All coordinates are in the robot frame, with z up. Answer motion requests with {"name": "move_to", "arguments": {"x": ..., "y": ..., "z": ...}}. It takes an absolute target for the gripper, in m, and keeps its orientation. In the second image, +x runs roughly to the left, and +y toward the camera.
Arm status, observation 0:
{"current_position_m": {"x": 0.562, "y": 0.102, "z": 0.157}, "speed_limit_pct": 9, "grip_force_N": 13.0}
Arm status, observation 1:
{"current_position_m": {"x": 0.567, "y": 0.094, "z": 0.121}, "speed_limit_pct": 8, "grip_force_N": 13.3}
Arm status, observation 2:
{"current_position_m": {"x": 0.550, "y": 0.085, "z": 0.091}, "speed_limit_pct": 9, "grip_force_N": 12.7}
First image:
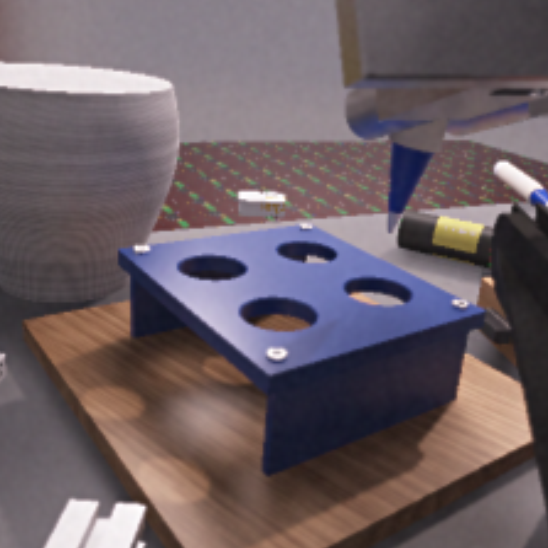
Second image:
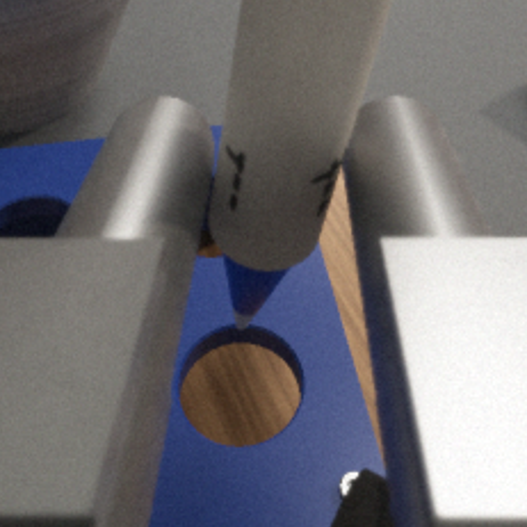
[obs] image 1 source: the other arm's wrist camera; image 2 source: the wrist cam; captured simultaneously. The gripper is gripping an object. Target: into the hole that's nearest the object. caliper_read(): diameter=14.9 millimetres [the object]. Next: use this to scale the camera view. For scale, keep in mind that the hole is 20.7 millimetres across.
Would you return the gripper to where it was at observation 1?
{"name": "move_to", "arguments": {"x": 0.567, "y": 0.094, "z": 0.121}}
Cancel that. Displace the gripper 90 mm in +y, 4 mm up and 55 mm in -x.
{"name": "move_to", "arguments": {"x": 0.495, "y": 0.175, "z": 0.095}}
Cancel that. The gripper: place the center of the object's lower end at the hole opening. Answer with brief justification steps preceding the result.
Now at {"x": 0.550, "y": 0.085, "z": 0.091}
Move by {"x": 0.000, "y": -0.002, "z": -0.019}
x: 0.550 + 0.000 = 0.550
y: 0.085 - 0.002 = 0.083
z: 0.091 - 0.019 = 0.072
Answer: {"name": "move_to", "arguments": {"x": 0.550, "y": 0.083, "z": 0.072}}
